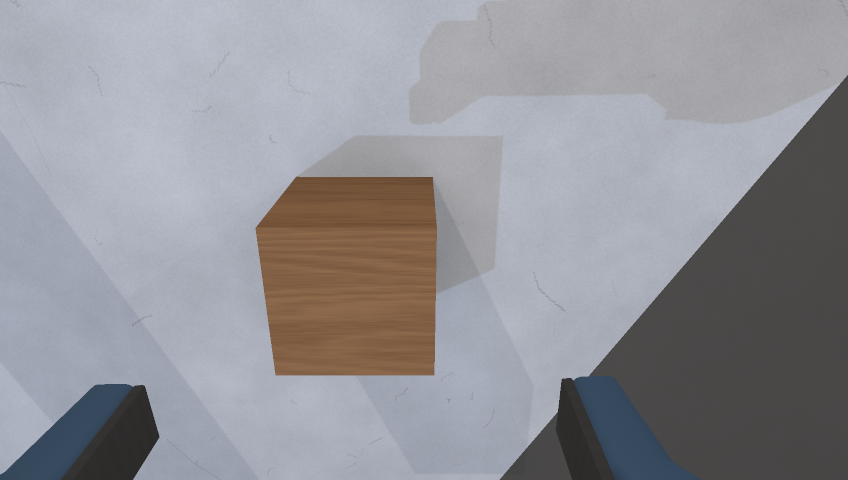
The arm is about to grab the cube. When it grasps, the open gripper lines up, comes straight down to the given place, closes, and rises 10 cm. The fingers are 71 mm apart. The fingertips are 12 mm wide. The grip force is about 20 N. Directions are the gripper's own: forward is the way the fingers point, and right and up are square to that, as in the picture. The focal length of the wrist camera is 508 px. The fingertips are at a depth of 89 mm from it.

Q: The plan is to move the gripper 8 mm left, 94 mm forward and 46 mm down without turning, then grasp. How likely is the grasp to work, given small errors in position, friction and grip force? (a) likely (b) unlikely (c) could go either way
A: c

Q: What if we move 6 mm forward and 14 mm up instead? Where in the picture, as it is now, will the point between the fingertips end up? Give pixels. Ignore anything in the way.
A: (354, 323)
